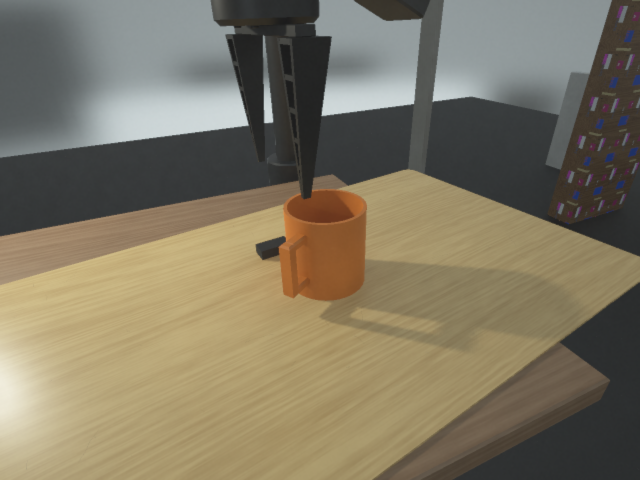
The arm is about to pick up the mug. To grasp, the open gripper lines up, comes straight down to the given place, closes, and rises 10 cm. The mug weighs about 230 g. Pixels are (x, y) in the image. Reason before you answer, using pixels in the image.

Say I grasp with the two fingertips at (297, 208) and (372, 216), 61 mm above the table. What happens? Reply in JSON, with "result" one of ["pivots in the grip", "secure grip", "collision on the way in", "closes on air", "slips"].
Way in: clear.
The fingers overlap it by 26 mm from their tips.
They meet a corner or a slope.
That's too steep for friction to hold.
Answer: {"result": "slips"}
